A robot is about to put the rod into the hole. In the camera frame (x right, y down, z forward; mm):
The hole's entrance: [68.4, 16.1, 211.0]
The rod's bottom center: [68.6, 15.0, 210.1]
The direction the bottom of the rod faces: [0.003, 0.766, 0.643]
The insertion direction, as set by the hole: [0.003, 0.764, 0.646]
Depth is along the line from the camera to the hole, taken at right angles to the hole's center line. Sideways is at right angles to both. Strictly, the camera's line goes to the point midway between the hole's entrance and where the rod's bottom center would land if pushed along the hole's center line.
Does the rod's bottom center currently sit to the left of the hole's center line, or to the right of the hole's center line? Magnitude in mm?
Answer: 0 mm
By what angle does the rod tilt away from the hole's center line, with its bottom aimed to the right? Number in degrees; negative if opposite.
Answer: 0.1
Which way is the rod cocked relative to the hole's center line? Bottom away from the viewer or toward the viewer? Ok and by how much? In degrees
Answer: 0.2 deg toward
